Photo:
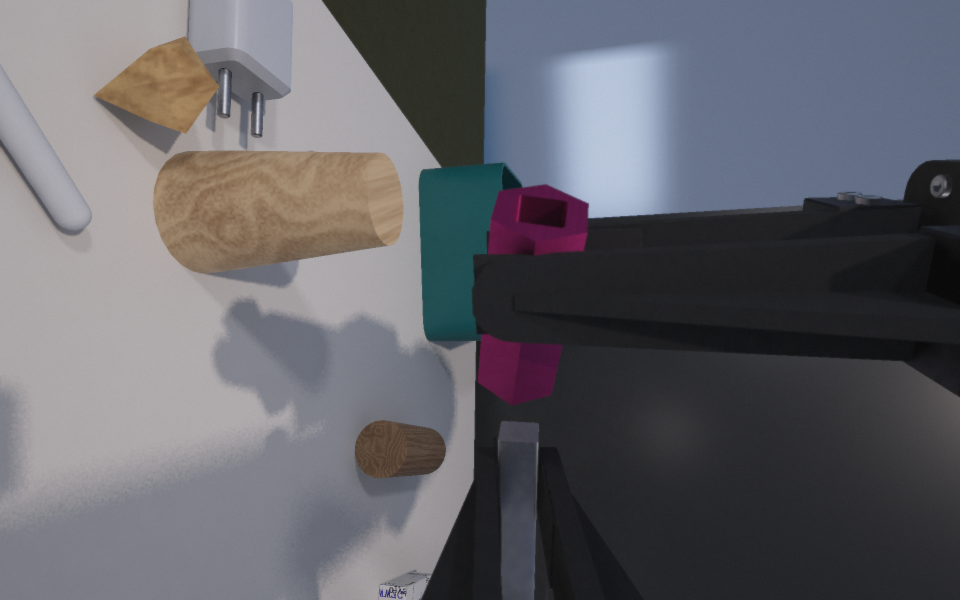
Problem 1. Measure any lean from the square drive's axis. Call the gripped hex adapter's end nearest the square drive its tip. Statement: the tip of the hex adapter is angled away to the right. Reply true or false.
false
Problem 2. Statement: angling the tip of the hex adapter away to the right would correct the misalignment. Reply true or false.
true
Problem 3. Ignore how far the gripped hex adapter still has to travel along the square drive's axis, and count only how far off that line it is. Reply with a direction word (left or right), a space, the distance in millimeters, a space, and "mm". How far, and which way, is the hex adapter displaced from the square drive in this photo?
left 0.8 mm
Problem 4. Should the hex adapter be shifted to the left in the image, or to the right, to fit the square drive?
It should be shifted to the right.
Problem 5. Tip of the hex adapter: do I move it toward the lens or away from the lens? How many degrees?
Toward the lens, 25°
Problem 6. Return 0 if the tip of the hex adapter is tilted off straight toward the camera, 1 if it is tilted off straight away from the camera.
1
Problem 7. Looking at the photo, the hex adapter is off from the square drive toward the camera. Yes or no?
No
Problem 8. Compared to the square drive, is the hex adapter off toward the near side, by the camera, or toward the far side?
Toward the far side, 8.4 mm.
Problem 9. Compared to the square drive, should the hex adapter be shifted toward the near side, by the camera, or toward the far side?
Toward the near side, 8.4 mm.
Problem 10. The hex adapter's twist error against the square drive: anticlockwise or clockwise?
The twist error is clockwise.
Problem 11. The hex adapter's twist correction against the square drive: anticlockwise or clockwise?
The twist correction is anticlockwise.
